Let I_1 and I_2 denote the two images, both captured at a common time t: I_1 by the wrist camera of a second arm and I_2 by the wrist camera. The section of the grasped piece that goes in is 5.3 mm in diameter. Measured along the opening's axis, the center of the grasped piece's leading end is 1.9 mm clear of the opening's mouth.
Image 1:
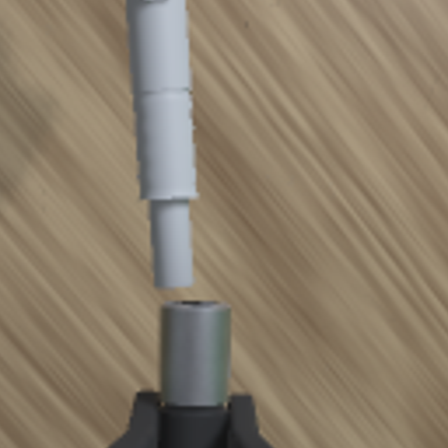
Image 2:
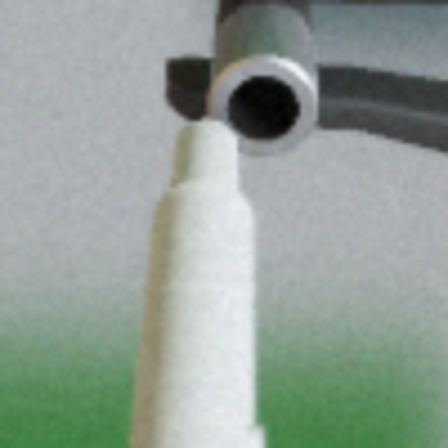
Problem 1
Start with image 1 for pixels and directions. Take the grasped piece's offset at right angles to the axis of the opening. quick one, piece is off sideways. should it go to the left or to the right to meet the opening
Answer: to the right

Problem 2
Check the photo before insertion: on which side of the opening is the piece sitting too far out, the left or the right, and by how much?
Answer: The left, 2.9 mm

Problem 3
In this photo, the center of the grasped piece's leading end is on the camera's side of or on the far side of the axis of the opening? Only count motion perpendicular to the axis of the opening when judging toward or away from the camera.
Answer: Far side

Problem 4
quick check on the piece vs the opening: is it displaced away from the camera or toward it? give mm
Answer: away from the camera, 4.5 mm

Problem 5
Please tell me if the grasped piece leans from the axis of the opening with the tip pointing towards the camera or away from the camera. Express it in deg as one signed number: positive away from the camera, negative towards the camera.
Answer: 1

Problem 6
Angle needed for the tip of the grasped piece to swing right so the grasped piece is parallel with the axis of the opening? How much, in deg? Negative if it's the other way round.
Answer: -5

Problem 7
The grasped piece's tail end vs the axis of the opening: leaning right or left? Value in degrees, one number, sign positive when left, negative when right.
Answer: 5
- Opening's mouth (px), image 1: [196, 303]
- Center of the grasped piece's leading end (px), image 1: [173, 286]
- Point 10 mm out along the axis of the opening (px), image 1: [197, 225]
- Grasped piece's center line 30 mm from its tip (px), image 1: [159, 54]
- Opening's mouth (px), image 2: [263, 108]
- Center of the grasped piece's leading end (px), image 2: [206, 145]
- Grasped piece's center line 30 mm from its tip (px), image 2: [195, 378]
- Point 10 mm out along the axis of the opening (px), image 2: [262, 162]
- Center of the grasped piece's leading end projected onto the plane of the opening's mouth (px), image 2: [206, 136]
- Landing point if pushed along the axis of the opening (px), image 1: [173, 300]

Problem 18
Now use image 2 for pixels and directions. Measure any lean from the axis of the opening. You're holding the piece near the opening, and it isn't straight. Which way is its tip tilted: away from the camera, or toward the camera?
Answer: toward

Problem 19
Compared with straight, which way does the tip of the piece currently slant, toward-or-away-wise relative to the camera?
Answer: Toward the camera

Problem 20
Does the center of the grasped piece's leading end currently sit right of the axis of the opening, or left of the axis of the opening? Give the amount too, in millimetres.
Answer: Left, 4.6 mm

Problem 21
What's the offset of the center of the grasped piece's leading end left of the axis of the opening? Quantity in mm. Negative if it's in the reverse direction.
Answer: 4.6
